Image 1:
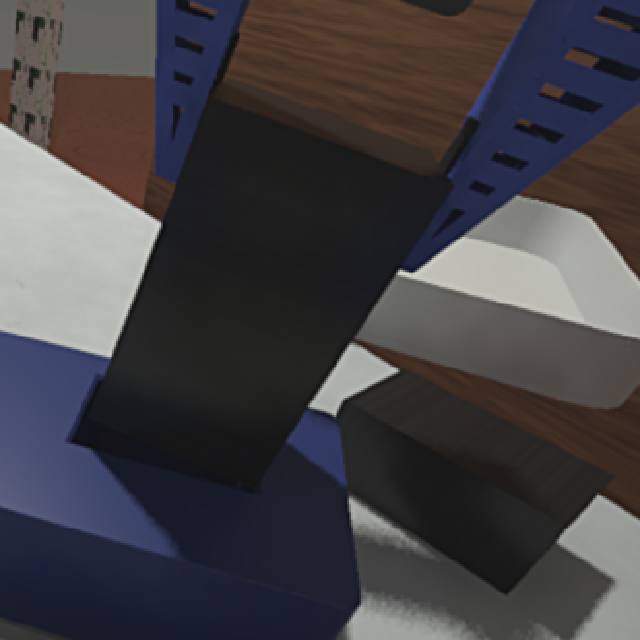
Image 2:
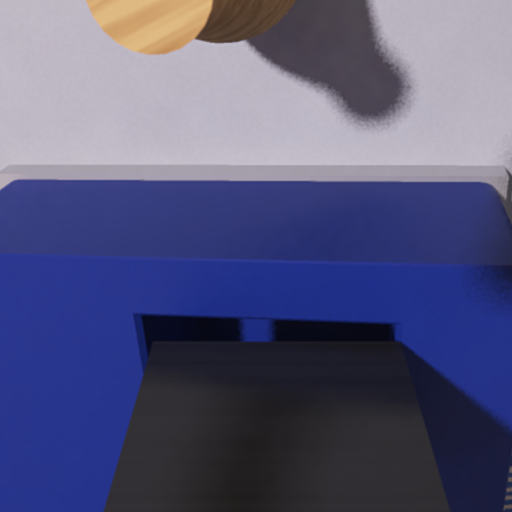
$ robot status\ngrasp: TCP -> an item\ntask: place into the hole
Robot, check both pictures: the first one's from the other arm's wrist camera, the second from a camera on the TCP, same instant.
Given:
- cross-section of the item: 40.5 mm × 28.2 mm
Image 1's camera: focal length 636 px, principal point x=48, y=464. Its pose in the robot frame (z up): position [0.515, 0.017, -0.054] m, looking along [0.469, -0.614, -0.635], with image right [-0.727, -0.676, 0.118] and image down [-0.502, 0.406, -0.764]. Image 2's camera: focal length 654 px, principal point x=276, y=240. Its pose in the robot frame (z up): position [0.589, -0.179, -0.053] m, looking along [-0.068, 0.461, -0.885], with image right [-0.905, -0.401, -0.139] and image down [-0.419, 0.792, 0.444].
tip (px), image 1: x=180, y=420
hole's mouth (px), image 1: x=170, y=428
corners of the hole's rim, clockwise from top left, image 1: x=99, y=376, x=260, y=417, x=256, y=491, x=69, y=440
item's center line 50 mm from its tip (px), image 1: x=280, y=221
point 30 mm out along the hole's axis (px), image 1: x=203, y=317
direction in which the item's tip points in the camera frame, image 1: [-0.25, 0.72, 0.65]
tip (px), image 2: x=276, y=409
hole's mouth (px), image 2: x=268, y=396
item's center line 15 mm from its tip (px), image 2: x=276, y=475
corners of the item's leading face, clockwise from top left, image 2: x=152, y=341, x=400, y=341, x=387, y=469, x=165, y=469
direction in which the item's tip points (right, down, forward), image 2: [0.00, -0.44, 0.90]
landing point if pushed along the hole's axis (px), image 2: x=279, y=397
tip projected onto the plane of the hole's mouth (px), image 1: x=177, y=430

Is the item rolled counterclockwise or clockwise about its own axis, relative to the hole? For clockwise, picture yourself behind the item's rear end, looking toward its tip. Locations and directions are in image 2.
clockwise

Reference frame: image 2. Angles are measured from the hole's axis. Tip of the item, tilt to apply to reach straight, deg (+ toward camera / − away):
2°

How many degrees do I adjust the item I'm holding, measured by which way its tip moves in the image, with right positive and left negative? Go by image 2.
8°

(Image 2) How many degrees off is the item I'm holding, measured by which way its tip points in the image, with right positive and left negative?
-8°
